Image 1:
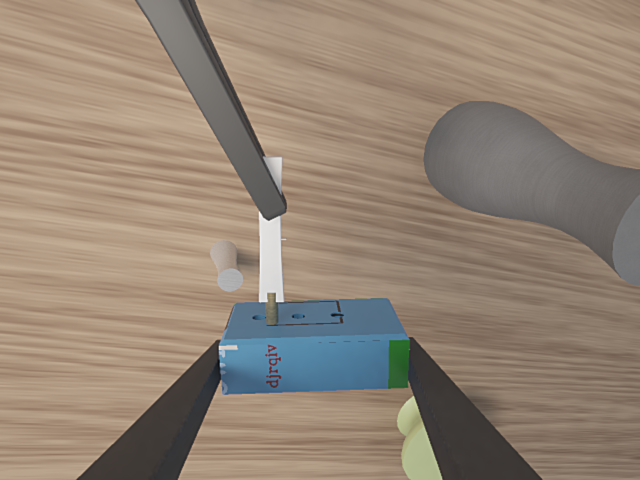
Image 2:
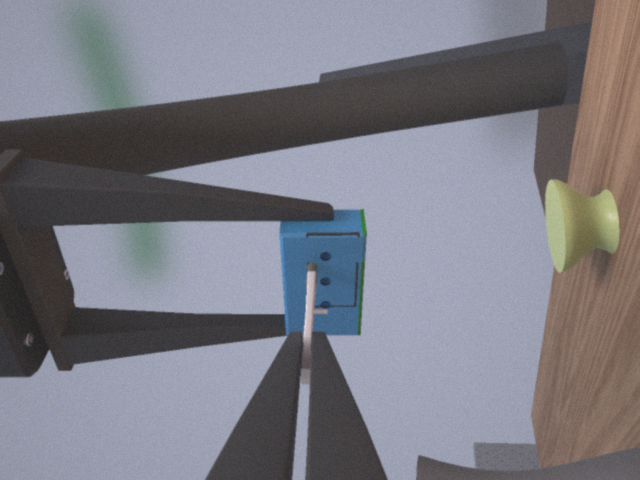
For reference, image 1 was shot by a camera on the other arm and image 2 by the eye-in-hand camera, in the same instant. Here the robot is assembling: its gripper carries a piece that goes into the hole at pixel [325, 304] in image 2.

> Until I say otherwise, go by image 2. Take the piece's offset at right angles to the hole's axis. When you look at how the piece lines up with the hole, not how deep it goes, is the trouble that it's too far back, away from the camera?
No

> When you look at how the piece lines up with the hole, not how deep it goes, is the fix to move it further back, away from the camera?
Yes

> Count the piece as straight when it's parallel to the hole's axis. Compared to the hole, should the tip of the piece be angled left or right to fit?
Left.

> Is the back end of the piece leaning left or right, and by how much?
Left, 2°

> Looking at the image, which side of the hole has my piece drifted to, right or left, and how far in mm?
Left, 4.8 mm

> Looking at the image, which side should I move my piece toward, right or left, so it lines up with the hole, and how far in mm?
Right, 4.8 mm
